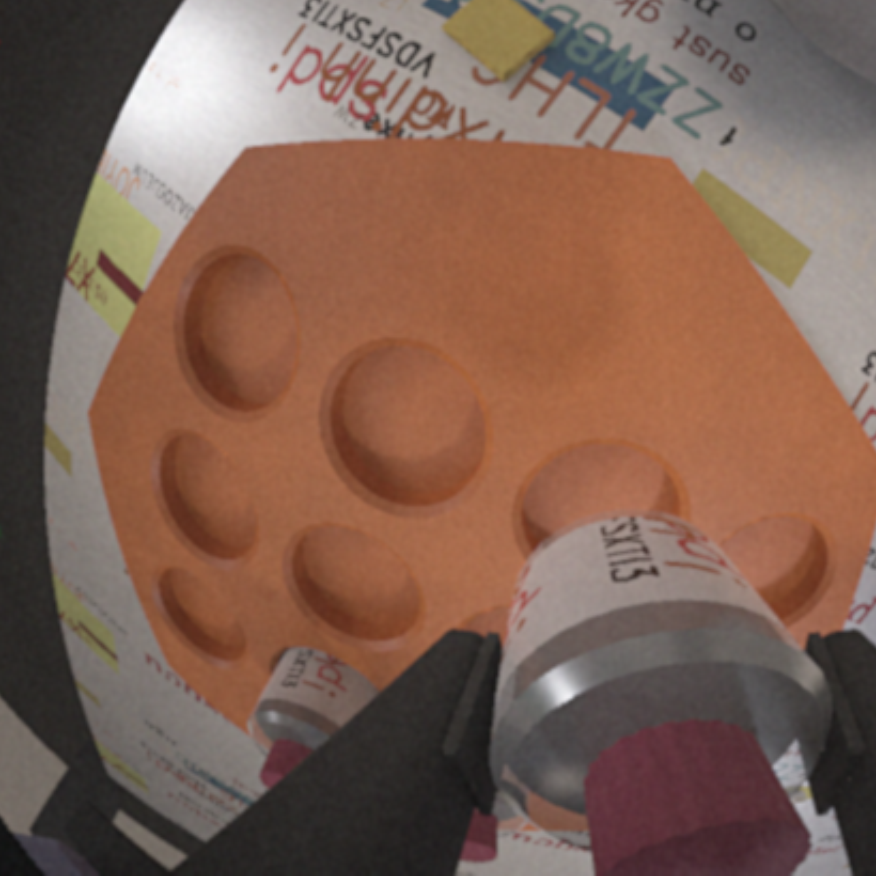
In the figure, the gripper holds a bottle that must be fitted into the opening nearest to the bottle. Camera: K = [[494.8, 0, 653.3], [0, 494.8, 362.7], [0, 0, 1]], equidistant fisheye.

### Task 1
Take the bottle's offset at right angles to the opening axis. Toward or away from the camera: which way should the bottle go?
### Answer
Away from the camera
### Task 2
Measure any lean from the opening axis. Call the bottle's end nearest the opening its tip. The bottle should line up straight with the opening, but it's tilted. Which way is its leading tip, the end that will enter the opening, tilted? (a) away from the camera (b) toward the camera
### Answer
a
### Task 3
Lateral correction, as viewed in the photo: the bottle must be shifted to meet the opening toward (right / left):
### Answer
Left
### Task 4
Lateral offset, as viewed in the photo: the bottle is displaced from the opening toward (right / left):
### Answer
Right
